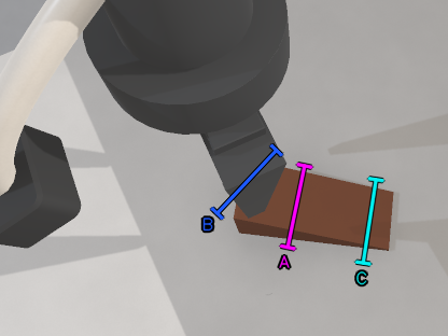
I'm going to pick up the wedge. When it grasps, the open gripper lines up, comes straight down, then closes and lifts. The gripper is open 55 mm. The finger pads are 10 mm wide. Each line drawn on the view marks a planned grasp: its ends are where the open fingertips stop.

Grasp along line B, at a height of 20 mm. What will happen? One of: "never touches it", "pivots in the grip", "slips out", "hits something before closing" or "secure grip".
slips out
